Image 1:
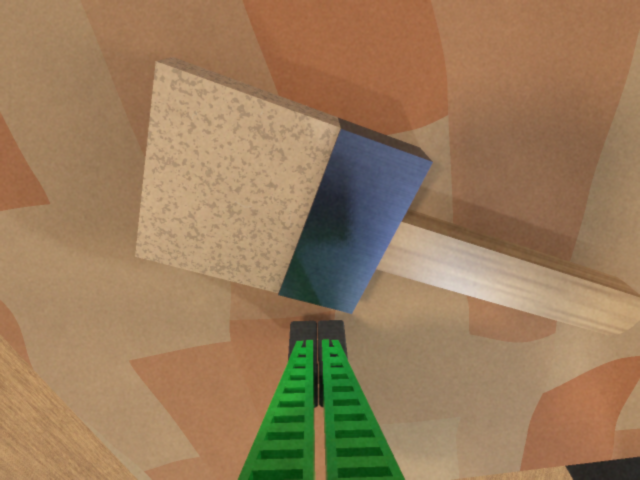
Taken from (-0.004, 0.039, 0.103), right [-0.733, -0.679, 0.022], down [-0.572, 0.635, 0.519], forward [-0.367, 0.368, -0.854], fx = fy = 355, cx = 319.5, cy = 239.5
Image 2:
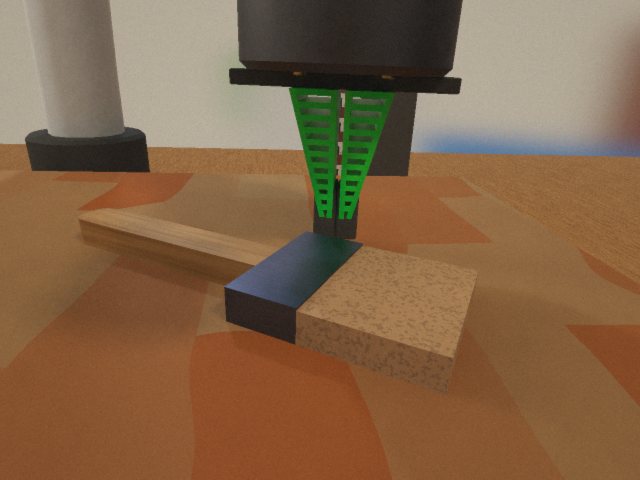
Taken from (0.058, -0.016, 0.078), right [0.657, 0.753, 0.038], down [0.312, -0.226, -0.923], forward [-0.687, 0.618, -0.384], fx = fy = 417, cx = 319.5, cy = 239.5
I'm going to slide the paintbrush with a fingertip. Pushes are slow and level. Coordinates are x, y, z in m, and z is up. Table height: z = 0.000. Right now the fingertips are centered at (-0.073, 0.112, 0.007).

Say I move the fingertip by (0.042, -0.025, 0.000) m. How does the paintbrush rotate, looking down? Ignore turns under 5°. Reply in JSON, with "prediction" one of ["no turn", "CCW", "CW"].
{"prediction": "CW"}

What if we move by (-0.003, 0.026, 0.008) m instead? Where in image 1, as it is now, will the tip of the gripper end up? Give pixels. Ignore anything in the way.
(278, 391)
